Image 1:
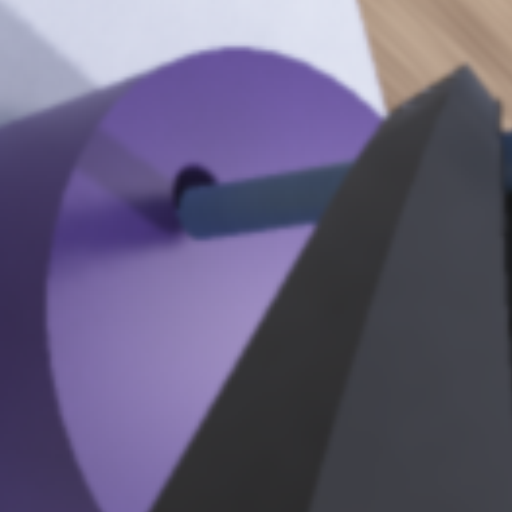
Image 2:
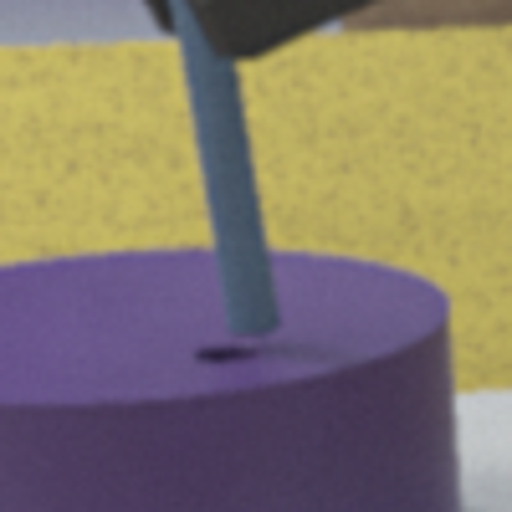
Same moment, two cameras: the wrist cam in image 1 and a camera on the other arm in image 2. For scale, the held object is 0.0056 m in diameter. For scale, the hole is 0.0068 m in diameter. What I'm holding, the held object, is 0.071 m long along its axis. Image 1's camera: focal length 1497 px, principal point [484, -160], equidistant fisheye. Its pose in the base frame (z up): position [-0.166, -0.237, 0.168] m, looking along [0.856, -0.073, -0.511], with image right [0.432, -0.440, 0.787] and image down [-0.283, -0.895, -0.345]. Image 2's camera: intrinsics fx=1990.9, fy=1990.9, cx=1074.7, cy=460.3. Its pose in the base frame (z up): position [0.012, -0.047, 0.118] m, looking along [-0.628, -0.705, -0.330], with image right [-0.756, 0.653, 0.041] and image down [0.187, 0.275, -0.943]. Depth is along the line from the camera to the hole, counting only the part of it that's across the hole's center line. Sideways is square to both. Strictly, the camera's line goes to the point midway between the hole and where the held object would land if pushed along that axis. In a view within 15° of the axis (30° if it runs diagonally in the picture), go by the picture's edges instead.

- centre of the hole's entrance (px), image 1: [198, 196]
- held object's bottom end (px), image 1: [193, 215]
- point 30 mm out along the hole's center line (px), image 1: [411, 133]
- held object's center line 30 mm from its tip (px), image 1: [430, 175]
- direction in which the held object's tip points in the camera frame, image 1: [-0.84, 0.27, 0.47]
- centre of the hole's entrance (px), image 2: [227, 353]
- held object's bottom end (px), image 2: [255, 331]
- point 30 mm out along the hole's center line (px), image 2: [199, 83]
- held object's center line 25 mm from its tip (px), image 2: [217, 108]
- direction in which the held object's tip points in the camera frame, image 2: [0.05, 0.96, 0.28]
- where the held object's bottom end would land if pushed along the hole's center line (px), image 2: [257, 346]
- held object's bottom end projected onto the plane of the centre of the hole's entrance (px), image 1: [182, 218]
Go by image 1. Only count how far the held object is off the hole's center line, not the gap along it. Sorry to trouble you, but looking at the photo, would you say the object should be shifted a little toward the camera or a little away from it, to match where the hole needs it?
away
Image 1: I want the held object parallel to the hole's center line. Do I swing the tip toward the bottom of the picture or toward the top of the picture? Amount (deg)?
down, 5°
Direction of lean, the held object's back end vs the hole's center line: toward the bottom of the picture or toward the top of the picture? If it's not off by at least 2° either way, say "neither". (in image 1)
down
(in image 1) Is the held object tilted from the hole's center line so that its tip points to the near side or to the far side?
near side
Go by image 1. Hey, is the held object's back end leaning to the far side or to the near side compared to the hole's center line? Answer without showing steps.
far side
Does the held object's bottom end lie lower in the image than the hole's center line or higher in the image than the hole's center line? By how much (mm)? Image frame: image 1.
lower, 1.8 mm
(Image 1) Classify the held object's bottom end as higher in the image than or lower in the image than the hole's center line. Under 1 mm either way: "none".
lower
